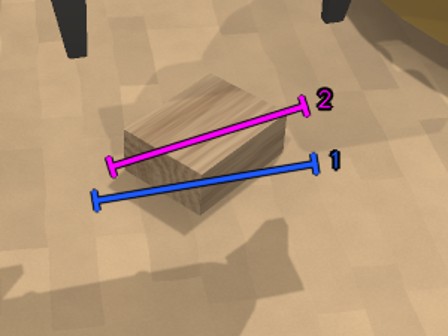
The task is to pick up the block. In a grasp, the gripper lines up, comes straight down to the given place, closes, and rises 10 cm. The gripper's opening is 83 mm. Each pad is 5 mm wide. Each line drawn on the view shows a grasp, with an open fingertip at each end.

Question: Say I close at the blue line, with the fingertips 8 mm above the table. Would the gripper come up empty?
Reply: Yes.
